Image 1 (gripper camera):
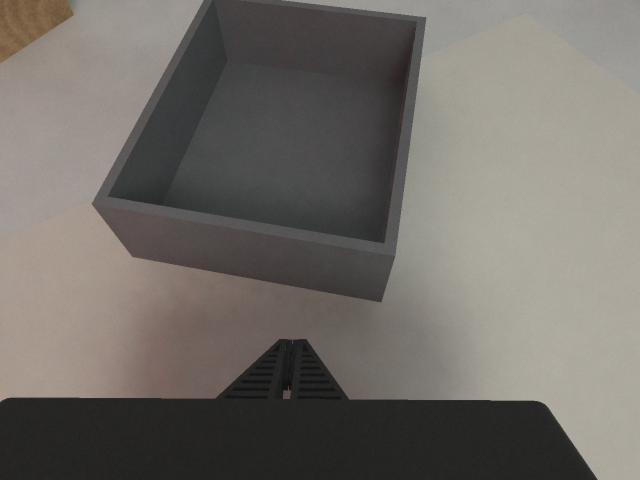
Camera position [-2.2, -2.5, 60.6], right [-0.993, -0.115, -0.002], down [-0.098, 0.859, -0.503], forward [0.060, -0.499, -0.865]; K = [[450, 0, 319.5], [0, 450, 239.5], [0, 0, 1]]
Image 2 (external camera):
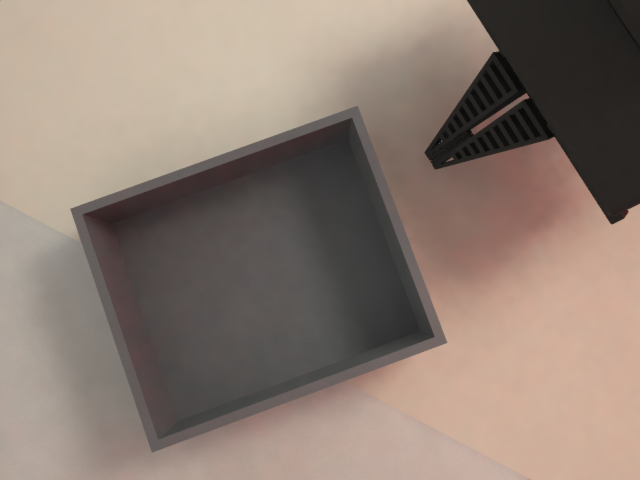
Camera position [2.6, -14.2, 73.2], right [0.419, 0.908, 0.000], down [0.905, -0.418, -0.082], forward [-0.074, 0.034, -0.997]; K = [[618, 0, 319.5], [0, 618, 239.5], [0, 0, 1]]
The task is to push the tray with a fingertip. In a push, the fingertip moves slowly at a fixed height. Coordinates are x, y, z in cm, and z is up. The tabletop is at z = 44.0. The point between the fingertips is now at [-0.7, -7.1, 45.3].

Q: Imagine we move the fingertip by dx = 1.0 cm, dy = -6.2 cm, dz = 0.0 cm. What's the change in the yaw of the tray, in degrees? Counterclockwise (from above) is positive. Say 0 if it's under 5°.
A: 0
